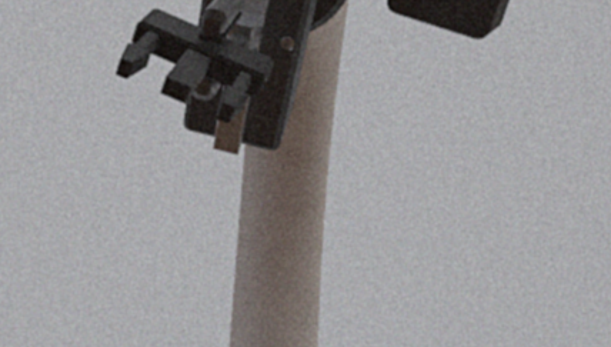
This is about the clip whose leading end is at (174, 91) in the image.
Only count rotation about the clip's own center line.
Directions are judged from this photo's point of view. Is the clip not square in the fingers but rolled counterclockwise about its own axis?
No

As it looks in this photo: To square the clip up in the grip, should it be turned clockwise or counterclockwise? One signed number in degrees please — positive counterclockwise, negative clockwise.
11.1
